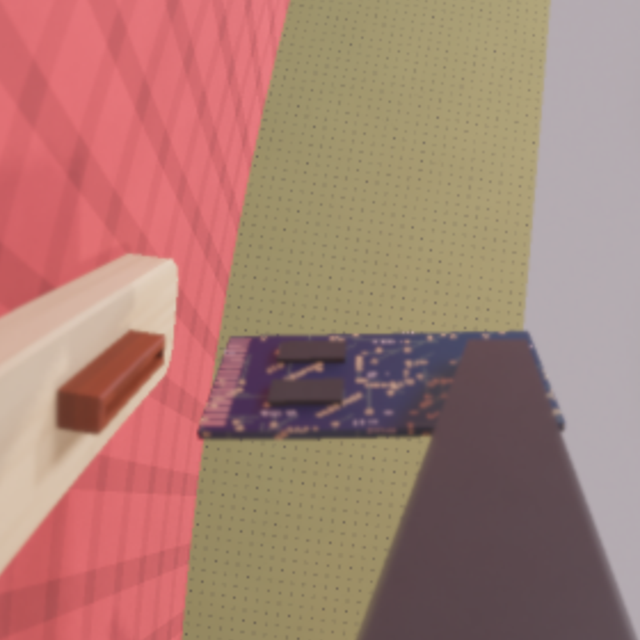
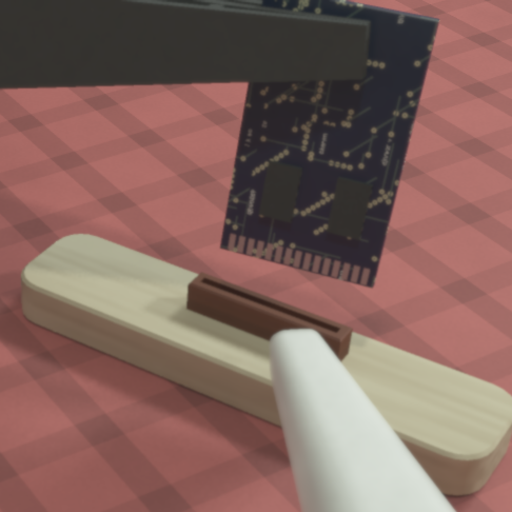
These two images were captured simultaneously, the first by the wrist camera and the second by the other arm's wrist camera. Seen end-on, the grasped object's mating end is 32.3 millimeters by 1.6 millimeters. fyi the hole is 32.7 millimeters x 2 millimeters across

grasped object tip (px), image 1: (214, 382)
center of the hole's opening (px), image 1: (137, 379)
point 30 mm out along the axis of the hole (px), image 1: (322, 406)
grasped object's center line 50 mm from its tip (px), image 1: (519, 376)
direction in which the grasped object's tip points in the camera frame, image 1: [-0.99, 0.02, -0.14]
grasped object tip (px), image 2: (295, 266)
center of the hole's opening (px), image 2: (268, 304)
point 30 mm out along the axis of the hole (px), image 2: (283, 181)
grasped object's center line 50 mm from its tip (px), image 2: (346, 25)
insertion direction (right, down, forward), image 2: [0.01, 0.77, 0.64]
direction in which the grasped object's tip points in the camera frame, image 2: [-0.08, 0.83, 0.54]
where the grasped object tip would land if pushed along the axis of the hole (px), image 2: (289, 313)
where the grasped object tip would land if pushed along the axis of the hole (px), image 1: (146, 372)
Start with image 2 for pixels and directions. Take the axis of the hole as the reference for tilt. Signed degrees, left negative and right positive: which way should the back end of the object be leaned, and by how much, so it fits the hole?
-4°
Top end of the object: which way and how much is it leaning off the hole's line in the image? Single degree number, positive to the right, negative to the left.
4°
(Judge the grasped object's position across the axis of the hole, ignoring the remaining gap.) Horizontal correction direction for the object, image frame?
left
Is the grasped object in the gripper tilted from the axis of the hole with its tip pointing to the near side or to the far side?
near side
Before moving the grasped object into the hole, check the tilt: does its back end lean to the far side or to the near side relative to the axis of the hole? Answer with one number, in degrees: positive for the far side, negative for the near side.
8
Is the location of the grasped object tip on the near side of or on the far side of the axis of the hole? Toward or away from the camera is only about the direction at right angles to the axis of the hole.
near side
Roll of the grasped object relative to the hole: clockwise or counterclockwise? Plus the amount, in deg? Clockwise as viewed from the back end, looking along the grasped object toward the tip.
counterclockwise, 12°
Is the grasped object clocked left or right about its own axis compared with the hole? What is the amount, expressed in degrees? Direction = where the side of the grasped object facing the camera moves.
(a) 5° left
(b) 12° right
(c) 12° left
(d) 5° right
b
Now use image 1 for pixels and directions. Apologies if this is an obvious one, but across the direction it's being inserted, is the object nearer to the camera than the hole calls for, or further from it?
further
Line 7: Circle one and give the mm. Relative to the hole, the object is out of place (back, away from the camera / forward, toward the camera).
Back, away from the camera, 5.1 mm
